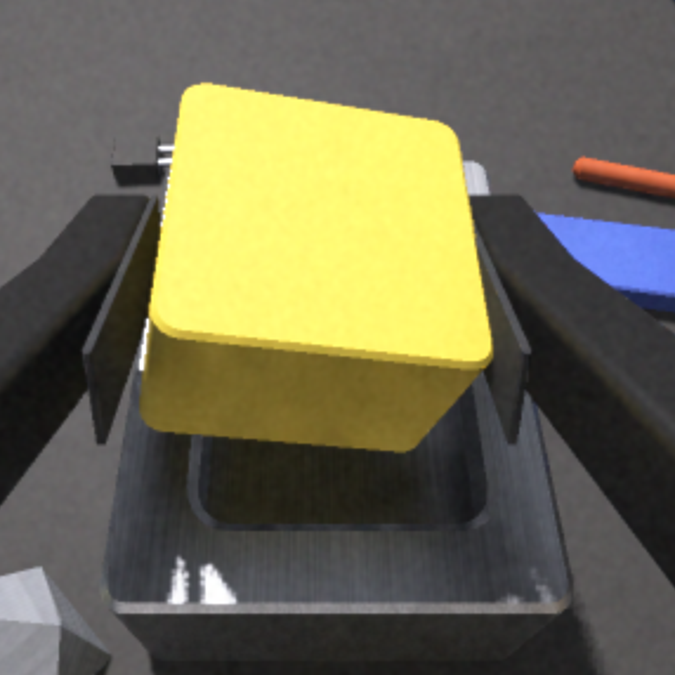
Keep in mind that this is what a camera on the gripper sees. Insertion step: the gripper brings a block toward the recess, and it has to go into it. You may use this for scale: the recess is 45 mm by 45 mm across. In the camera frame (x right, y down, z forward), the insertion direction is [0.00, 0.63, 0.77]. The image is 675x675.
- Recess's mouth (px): [340, 381]
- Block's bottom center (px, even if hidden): [286, 316]
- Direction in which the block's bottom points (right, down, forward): [-0.22, 0.61, 0.76]
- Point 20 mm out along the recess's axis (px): [344, 320]
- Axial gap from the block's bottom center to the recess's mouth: 12.6 mm
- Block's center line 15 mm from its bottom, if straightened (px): [283, 262]

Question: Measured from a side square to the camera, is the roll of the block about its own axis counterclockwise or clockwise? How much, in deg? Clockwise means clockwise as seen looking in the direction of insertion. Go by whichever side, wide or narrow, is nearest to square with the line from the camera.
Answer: 17 degrees counterclockwise

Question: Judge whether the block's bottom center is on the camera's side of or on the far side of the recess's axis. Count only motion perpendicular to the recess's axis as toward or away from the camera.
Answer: Far side

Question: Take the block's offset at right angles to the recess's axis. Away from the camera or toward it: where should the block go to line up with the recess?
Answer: Toward it

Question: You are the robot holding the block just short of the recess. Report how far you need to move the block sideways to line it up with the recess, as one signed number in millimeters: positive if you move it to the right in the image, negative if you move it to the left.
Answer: +9.0 mm

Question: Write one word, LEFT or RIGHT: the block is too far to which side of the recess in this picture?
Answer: LEFT

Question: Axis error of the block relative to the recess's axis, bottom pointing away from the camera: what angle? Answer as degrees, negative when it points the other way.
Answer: 0

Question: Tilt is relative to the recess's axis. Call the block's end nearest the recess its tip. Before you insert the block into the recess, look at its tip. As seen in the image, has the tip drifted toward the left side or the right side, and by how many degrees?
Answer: The left side, 13 degrees

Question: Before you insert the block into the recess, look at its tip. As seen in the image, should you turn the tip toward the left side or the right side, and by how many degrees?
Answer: The right side, 13 degrees
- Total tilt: 13 degrees
